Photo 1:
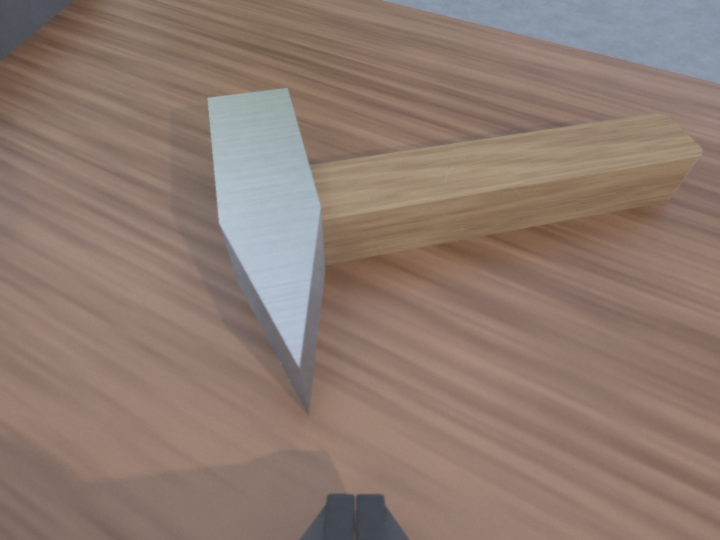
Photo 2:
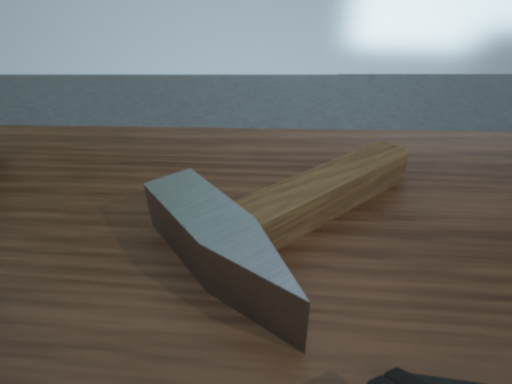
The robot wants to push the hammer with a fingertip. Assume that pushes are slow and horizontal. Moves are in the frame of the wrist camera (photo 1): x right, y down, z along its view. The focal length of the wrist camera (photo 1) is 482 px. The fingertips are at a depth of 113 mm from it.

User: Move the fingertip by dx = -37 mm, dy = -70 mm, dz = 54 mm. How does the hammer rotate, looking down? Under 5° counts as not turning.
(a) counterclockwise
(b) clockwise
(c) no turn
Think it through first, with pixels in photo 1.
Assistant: The push goes from (355, 527) to (248, 242).
In photo 1, it goes mostly up.
The center of mass is at (288, 205). Projected to the push's height, it's at (290, 217).
The push's line passes left of the center of mass.
Pushing up, left of the center of mass, turns it clockwise.
Answer: b

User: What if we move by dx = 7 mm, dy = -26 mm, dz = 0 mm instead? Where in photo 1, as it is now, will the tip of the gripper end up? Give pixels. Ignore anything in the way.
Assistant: (386, 416)

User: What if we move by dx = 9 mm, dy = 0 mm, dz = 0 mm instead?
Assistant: (391, 527)
